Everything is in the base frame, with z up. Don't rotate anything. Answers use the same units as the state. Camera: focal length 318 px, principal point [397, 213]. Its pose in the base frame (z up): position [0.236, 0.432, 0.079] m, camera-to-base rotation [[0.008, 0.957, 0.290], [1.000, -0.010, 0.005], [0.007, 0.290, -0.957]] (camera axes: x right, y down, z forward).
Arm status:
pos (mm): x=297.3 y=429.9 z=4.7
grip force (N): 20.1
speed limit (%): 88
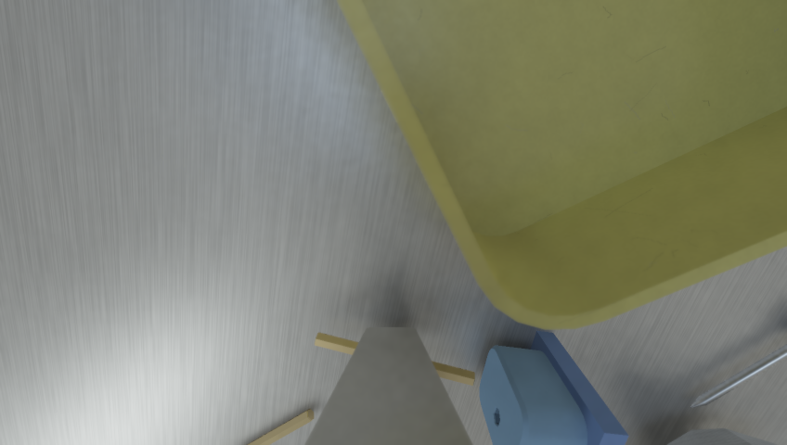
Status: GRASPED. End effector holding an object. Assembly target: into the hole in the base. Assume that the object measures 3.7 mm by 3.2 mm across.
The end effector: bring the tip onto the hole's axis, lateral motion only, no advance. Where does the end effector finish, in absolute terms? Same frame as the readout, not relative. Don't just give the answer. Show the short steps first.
Now at x=297.3 y=429.9 z=4.7
Move by x=6.5 y=-1.0 z=4.6
x: 297.3 + 6.5 = 303.8
y: 429.9 - 1.0 = 428.9
z: 4.7 + 4.6 = 9.3
Answer: x=303.8 y=428.9 z=9.3
